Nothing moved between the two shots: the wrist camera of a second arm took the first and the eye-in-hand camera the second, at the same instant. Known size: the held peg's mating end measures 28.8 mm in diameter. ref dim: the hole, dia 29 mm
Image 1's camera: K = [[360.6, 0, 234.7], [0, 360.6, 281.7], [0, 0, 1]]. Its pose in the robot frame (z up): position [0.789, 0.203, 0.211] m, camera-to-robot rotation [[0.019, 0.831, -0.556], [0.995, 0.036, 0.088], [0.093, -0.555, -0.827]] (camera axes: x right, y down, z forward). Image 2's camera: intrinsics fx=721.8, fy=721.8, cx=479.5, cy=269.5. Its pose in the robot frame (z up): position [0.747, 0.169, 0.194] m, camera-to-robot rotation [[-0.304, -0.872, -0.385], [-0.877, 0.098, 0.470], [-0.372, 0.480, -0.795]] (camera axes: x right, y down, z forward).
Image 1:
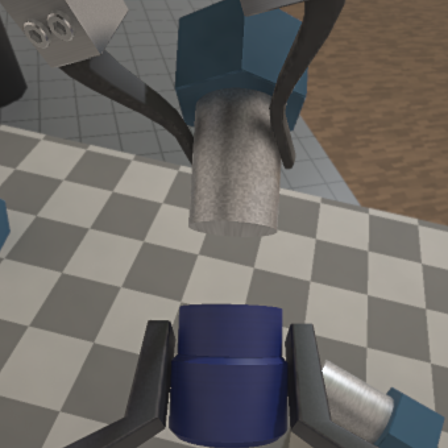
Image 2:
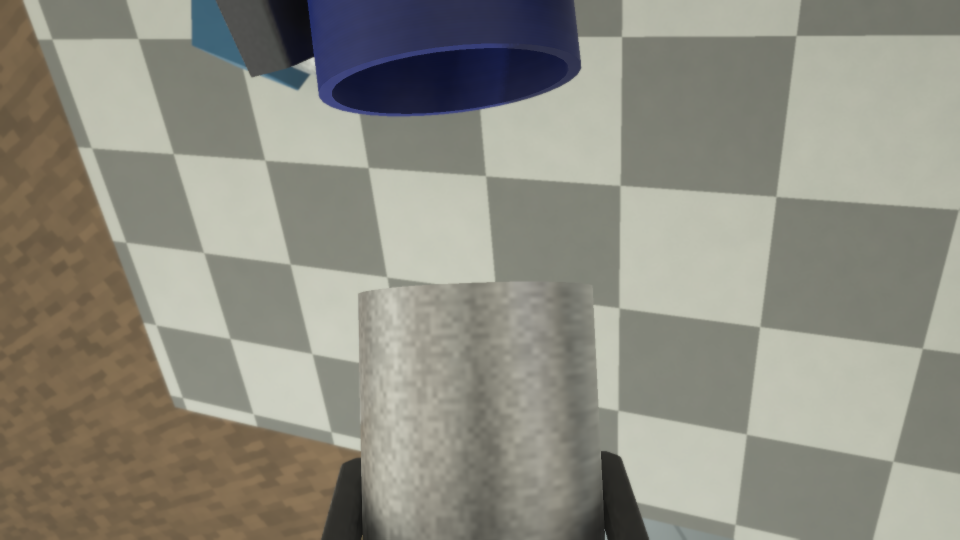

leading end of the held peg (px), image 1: (232, 229)
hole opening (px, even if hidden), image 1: (231, 308)
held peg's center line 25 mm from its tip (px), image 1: (237, 153)
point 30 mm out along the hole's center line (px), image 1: (233, 216)
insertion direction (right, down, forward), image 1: [-0.02, 0.99, -0.15]
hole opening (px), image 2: (450, 85)
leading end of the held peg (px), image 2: (475, 291)
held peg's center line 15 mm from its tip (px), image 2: (479, 414)
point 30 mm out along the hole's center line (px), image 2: (479, 327)
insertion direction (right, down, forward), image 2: [-0.12, -0.99, -0.01]
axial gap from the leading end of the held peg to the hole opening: 25.6 mm
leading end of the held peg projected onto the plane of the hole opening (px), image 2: (451, 85)
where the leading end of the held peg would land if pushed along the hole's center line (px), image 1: (230, 308)
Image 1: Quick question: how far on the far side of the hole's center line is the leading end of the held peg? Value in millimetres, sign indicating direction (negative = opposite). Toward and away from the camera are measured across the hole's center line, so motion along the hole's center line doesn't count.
+0.1
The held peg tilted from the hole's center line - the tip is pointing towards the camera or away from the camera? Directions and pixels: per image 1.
away
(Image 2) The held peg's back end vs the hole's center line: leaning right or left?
left
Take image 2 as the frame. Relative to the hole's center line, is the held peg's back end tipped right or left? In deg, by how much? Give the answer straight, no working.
5° left
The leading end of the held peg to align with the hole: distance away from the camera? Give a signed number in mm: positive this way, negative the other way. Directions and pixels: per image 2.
-0.1
